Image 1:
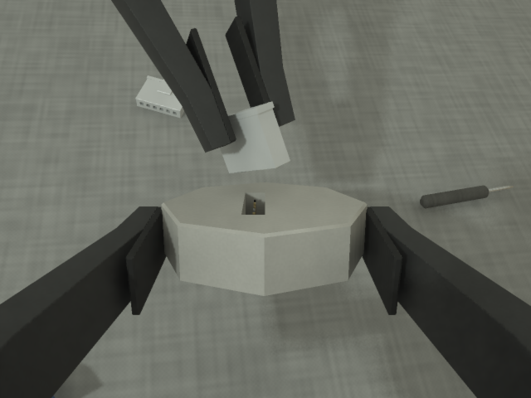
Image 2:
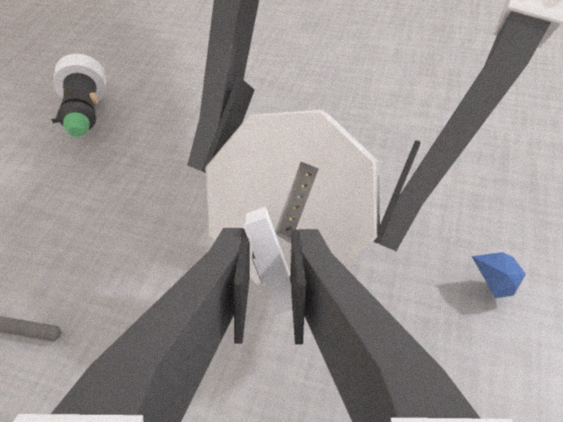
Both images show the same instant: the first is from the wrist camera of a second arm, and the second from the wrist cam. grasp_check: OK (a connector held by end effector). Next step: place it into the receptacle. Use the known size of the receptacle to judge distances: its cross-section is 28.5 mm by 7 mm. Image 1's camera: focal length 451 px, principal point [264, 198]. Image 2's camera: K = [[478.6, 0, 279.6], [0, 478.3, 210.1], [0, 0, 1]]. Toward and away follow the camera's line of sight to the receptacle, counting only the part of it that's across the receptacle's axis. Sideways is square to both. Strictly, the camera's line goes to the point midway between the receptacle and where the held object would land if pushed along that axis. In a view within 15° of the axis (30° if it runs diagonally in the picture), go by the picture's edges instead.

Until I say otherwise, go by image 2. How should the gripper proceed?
Swing the connector's tail end 13° toward the top of the picture and 14° to the far side, pivoting on its leading end. Twist it 39° clockwise, as seen from its tail end. Move the connector 10.5 mm toward the top of the picture and 12.5 mm to the near side. Then slide it straight in.
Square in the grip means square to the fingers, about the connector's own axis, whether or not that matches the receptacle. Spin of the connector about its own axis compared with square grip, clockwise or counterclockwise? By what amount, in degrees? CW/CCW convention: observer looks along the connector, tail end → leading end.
21° counterclockwise
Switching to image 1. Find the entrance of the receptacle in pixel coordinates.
[254, 202]
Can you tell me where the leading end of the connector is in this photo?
[258, 168]
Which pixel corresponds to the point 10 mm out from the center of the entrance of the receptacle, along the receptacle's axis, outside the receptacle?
[254, 172]
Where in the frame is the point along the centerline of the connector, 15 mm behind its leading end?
[243, 127]
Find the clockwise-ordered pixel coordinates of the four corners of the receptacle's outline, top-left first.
[245, 192], [265, 192], [265, 214], [241, 214]
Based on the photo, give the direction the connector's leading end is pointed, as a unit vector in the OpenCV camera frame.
[0.33, 0.92, 0.23]
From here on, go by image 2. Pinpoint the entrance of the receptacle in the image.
[295, 202]
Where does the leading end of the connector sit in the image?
[270, 247]
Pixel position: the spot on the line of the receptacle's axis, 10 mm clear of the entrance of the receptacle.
[288, 205]
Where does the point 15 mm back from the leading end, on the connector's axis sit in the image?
[271, 261]
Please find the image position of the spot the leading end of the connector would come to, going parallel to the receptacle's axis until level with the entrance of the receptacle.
[277, 243]
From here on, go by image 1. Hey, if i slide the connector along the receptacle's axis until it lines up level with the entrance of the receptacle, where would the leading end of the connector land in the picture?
[258, 191]
